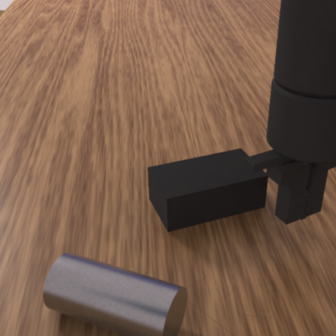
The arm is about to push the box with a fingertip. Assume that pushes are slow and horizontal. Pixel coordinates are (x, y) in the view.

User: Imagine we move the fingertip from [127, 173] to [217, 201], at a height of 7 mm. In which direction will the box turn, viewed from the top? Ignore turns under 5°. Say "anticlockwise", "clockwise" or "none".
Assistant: anticlockwise
